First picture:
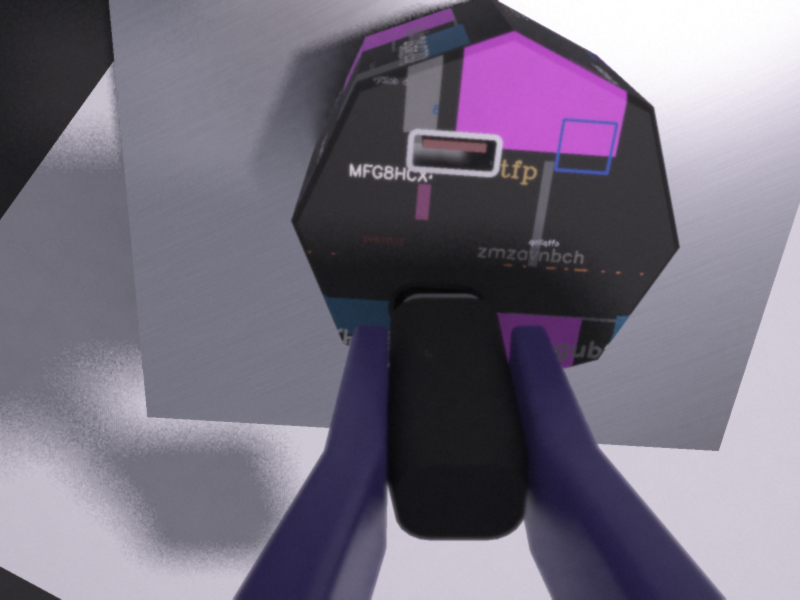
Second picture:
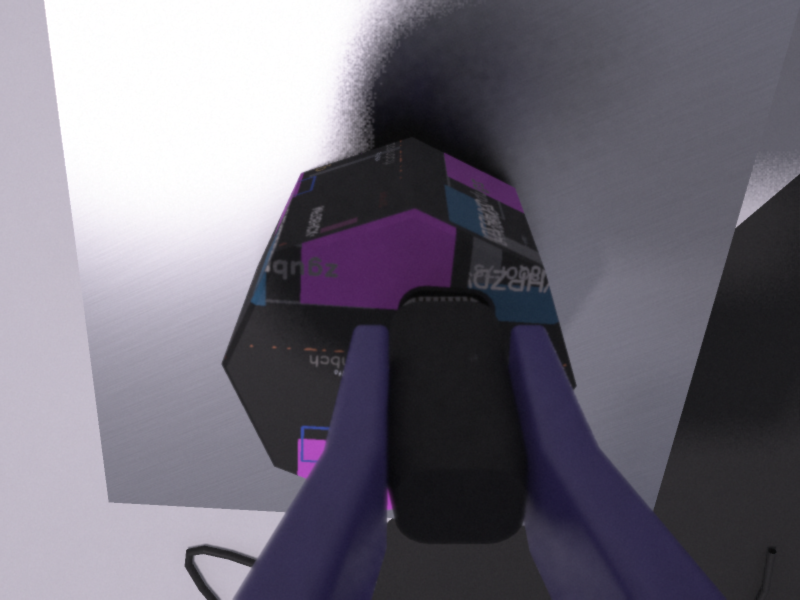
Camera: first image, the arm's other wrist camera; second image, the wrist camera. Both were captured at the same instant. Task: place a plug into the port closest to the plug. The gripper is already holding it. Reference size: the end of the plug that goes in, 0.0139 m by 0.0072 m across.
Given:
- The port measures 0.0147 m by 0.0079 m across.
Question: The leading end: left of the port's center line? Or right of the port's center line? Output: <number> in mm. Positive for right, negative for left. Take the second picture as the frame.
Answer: -0.8
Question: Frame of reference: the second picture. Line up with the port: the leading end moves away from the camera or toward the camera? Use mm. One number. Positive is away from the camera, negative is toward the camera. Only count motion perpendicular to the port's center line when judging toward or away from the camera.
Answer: 0.1
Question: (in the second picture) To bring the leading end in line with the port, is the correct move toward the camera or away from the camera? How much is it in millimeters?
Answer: 0.1 mm away
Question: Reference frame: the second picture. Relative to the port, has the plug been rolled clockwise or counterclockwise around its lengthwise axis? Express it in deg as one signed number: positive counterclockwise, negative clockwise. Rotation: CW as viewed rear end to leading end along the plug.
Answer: 4.2
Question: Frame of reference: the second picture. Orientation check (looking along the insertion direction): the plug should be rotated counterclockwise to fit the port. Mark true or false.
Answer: False
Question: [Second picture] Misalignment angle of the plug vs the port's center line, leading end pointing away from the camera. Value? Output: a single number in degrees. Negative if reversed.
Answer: 0.0
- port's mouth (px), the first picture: (437,309)
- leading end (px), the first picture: (442,312)
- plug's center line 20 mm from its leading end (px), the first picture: (448,380)
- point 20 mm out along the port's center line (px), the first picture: (442,375)
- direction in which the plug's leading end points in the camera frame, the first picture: [0.00, -0.47, 0.88]
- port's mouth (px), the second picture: (446,312)
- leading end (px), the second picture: (442,315)
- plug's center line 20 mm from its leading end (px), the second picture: (448,383)
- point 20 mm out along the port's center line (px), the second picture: (453,379)
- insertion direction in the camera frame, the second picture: [0.00, -0.47, 0.88]
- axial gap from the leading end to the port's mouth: 1.1 mm
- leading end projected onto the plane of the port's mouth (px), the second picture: (441,312)
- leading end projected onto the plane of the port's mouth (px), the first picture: (442,309)
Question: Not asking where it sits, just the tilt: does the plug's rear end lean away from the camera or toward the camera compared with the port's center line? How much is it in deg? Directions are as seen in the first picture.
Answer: 0.0°
